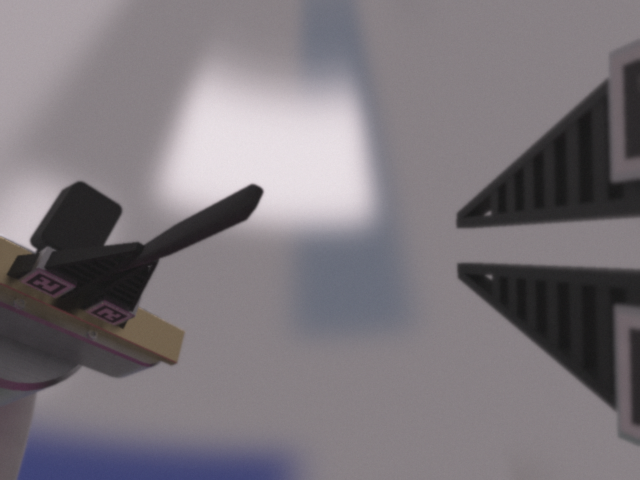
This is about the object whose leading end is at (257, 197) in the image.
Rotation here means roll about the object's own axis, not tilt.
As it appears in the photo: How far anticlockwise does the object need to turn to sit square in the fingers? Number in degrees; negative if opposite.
6
